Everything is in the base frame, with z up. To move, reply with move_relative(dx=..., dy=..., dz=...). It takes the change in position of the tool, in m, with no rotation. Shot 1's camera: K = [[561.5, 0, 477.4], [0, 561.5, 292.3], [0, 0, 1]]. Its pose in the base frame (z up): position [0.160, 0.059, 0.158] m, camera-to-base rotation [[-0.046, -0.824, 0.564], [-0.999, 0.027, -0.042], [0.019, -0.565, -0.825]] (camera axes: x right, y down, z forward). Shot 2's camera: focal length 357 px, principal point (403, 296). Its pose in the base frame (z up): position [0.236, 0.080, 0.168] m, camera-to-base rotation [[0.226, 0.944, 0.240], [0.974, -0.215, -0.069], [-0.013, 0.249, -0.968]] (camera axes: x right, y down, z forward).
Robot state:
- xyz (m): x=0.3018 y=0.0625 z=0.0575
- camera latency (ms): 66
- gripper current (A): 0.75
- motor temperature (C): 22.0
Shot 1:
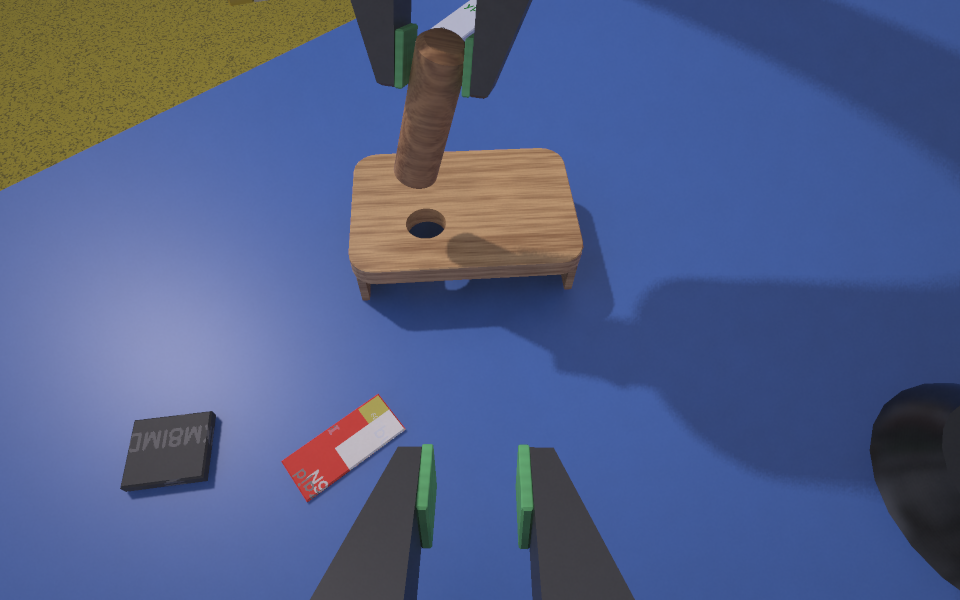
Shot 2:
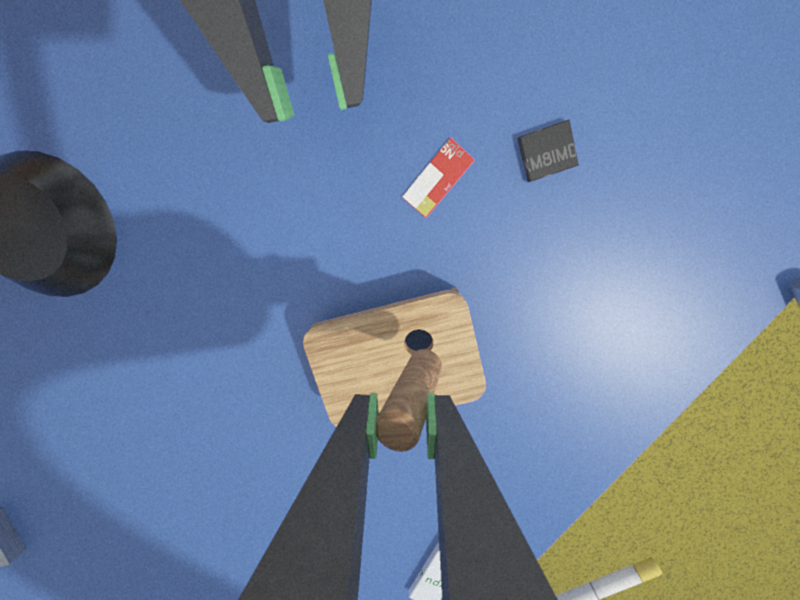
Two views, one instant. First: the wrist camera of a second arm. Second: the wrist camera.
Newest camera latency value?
66 ms
